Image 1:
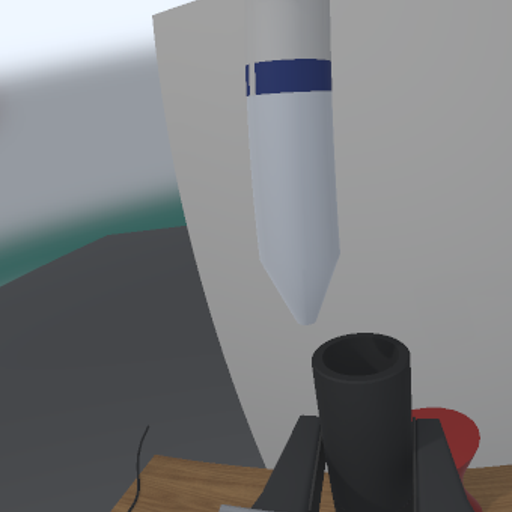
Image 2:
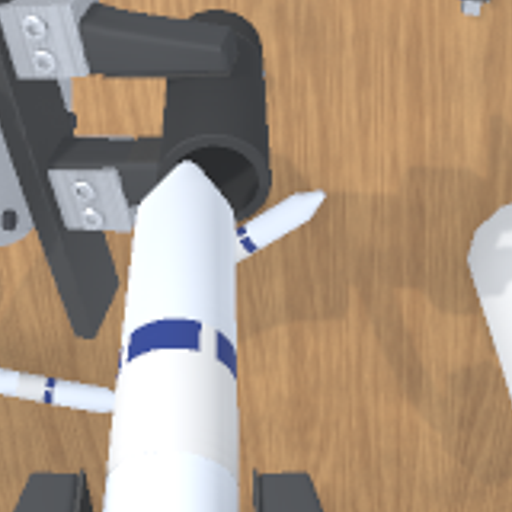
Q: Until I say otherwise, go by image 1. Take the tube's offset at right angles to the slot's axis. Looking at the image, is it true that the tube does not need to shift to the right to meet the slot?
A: No

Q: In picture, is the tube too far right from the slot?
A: No
